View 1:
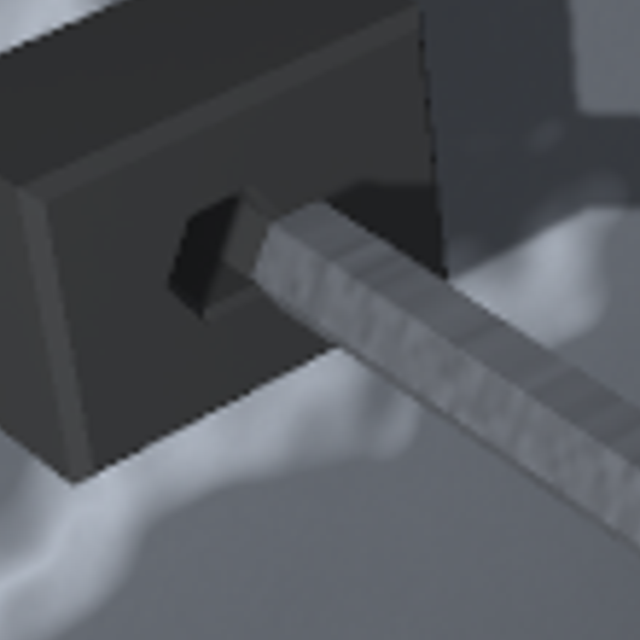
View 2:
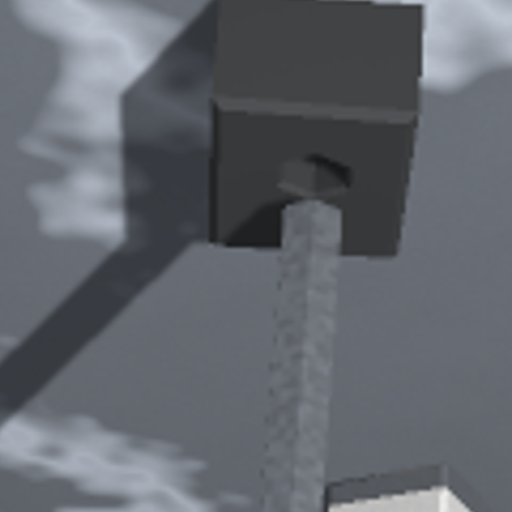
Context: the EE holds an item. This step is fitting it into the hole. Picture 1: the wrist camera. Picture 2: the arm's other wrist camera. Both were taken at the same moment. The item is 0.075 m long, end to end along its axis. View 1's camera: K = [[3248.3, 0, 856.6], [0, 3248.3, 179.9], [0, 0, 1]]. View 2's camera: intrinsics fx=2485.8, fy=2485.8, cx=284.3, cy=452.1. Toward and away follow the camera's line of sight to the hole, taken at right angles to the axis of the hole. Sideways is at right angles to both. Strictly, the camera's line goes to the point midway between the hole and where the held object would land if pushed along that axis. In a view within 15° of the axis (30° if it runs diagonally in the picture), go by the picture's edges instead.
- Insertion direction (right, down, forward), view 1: [-0.70, -0.38, 0.60]
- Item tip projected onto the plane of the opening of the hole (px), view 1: (269, 233)
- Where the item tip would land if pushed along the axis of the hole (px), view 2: (314, 192)
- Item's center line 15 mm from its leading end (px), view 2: (301, 362)
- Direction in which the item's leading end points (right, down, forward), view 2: [0.07, -0.89, 0.45]
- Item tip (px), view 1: (296, 251)
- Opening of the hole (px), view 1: (229, 254)
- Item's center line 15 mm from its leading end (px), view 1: (489, 381)
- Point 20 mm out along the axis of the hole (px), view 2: (300, 378)
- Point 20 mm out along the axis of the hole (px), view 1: (487, 429)
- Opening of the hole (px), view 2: (314, 177)
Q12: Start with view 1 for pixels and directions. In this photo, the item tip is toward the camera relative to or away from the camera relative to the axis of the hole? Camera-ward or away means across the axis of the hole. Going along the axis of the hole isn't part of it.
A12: Away
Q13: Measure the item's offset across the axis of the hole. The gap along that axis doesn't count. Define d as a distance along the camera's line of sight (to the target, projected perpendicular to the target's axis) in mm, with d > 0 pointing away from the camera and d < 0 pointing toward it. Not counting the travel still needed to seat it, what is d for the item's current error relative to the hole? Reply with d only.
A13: 1.4
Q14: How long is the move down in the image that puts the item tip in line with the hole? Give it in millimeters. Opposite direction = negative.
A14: 1.9
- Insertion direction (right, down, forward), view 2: [0.06, -0.89, 0.45]
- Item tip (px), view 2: (312, 214)
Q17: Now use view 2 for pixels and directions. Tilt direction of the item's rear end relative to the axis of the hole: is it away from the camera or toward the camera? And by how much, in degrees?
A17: 0 degrees
